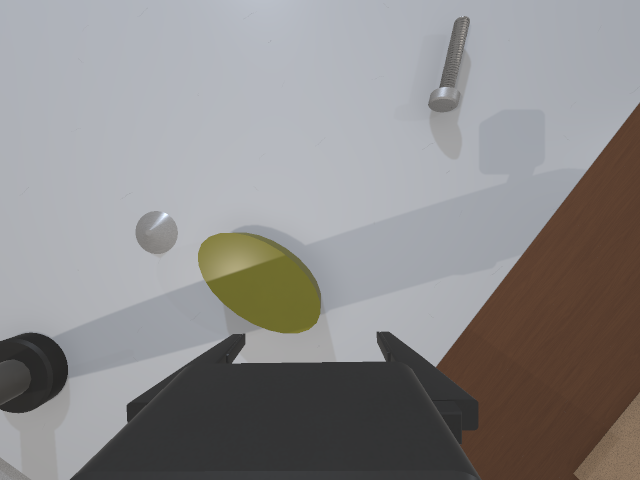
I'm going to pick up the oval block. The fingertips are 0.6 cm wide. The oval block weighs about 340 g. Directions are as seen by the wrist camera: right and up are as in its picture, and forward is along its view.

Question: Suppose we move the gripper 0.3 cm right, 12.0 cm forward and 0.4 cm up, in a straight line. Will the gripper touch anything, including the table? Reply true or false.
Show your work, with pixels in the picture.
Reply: Path of the gripper's tip: (310, 337) to (317, 289)
Height above the table: 15.1 cm to 3.0 cm
After 11.1 cm, a finger hits the oval block at (278, 295).
Answer: true
